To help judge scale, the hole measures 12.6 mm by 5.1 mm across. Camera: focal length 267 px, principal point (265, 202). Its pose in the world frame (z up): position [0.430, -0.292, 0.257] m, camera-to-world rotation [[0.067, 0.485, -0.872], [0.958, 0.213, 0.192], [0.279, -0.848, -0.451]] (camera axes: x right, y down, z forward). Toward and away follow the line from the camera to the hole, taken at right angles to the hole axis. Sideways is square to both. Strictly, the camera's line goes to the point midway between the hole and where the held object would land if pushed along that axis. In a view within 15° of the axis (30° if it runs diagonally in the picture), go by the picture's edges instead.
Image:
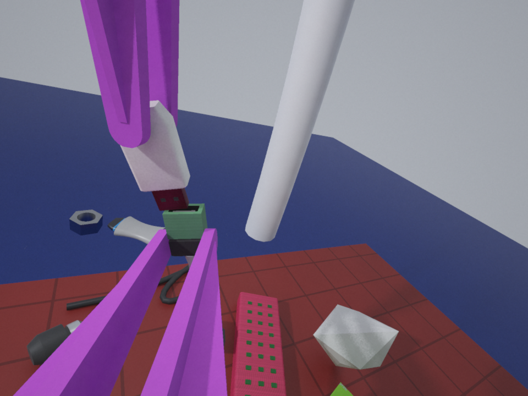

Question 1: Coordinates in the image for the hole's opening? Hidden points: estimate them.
(184, 208)
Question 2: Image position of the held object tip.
(174, 206)
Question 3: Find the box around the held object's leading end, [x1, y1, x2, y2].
[159, 202, 189, 211]
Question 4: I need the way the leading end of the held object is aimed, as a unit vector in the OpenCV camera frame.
[0.07, 0.78, 0.63]
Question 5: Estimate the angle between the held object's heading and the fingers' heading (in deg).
15 degrees
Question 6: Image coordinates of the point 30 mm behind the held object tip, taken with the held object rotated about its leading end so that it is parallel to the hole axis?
(161, 137)
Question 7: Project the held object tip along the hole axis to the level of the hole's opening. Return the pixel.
(175, 209)
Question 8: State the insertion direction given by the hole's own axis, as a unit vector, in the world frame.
[0.00, 0.28, -0.96]
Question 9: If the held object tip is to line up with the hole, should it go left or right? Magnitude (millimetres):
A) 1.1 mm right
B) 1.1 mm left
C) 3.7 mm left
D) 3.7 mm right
D
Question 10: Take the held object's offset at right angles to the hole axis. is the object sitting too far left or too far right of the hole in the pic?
too far left
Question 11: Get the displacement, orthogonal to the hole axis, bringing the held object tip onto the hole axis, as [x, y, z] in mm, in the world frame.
[-0.5, 3.5, 1.0]
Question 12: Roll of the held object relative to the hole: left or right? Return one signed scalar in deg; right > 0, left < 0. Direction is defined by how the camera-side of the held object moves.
1
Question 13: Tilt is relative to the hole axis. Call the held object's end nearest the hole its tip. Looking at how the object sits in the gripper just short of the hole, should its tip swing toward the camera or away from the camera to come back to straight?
Its tip should swing 8° toward the camera.
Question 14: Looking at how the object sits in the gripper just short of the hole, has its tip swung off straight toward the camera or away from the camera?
Its tip has swung 8° away from the camera.
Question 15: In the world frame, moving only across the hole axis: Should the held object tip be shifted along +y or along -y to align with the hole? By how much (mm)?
+y, 3.5 mm
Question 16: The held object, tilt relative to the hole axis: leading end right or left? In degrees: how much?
right, 7 degrees
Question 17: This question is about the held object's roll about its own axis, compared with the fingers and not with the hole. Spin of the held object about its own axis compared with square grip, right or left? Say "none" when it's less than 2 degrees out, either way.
right
